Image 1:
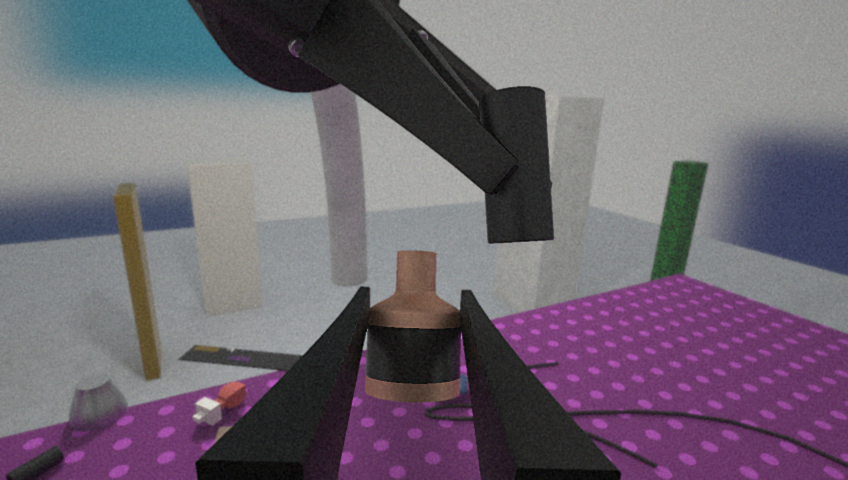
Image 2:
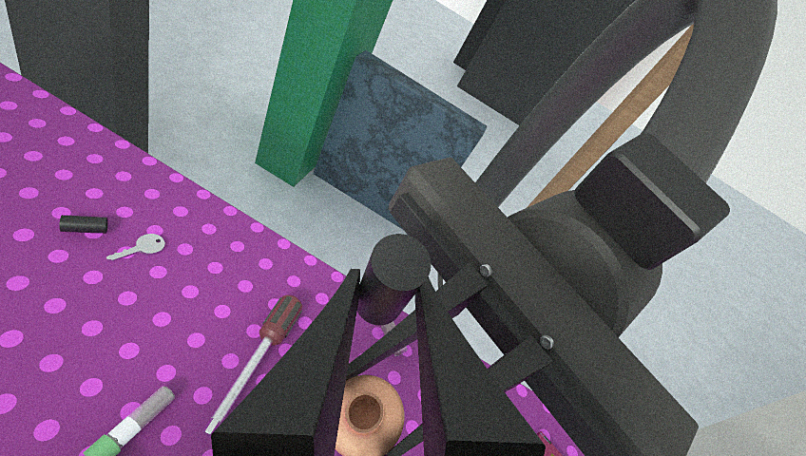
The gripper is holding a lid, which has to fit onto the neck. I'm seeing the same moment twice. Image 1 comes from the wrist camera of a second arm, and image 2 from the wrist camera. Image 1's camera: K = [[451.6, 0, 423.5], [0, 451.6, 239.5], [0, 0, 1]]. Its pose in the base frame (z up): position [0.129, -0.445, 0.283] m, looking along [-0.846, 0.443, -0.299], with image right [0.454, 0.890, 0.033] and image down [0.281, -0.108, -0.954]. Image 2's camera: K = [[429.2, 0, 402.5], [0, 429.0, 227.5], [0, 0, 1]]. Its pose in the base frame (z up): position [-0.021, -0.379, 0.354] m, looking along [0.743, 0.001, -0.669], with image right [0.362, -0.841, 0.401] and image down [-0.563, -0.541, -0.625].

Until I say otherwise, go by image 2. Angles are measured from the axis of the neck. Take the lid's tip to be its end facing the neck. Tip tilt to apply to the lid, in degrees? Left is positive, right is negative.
-8.0°

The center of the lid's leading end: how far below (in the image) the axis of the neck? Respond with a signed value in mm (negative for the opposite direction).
-29.4

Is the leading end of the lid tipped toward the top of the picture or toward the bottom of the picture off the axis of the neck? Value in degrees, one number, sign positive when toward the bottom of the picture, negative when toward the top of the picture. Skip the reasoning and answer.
-0.6
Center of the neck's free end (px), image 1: (416, 252)
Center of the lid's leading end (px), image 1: (520, 242)
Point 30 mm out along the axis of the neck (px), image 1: (420, 138)
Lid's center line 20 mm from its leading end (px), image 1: (514, 148)
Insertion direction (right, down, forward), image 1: [-0.03, 0.99, -0.12]
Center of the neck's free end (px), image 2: (364, 411)
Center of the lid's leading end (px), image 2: (378, 301)
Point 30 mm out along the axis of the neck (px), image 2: (364, 398)
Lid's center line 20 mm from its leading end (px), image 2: (392, 278)
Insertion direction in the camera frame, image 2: [-0.08, 0.47, 0.88]
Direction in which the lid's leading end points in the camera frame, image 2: [-0.22, 0.45, 0.87]
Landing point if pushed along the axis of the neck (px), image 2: (378, 303)
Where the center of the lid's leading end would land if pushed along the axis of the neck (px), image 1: (520, 247)

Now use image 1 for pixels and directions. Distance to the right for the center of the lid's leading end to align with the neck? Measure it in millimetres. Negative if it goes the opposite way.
-23.9

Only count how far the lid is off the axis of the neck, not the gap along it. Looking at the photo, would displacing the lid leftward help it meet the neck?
Yes
